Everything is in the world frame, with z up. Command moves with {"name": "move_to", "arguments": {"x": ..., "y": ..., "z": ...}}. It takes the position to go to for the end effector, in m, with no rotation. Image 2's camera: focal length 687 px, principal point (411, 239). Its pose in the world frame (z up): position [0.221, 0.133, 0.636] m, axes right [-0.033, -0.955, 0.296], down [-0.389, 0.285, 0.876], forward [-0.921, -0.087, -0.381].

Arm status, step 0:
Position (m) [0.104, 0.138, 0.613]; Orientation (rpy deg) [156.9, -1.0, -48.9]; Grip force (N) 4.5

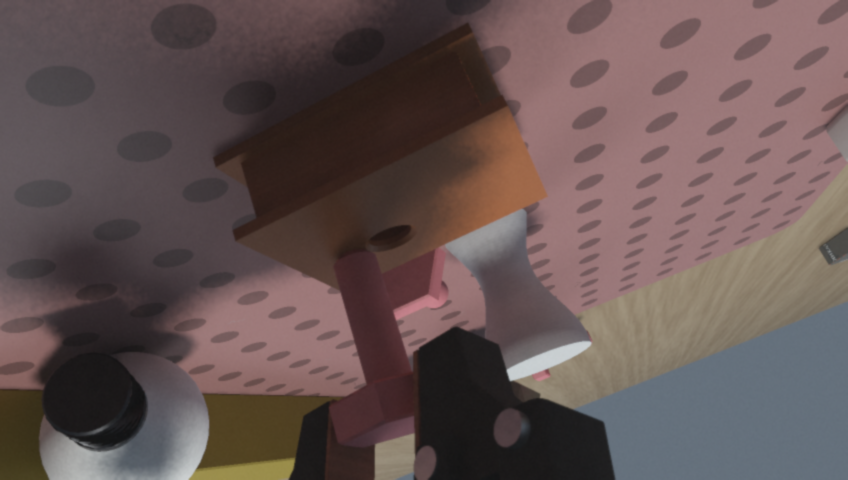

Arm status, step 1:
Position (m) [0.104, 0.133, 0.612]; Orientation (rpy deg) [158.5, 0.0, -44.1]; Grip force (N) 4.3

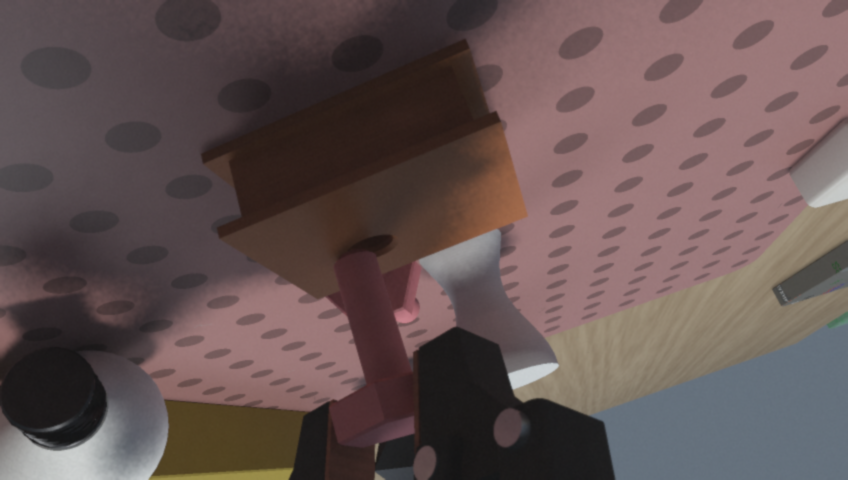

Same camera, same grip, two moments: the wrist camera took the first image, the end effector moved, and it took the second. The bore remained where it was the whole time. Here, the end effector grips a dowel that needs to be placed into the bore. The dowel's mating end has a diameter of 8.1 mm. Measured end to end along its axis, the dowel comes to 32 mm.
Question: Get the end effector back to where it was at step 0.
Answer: {"name": "move_to", "arguments": {"x": 0.104, "y": 0.138, "z": 0.613}}

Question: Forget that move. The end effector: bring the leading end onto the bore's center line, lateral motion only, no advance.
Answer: {"name": "move_to", "arguments": {"x": 0.105, "y": 0.129, "z": 0.612}}
